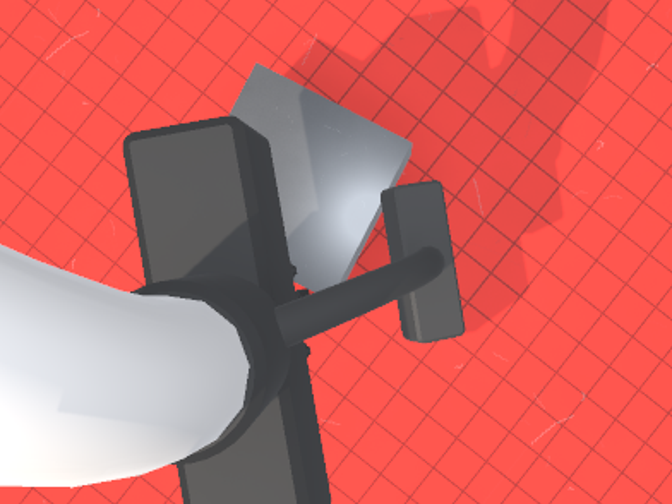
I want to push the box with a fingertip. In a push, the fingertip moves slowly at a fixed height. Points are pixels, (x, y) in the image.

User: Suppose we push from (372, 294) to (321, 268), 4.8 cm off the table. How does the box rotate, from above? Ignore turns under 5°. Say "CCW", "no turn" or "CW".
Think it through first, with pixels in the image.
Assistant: In the image, it goes mostly left.
The center of mass is at (300, 184).
The push's line passes below the center of mass.
Pushing left, below the center of mass, turns it clockwise.
Answer: CW
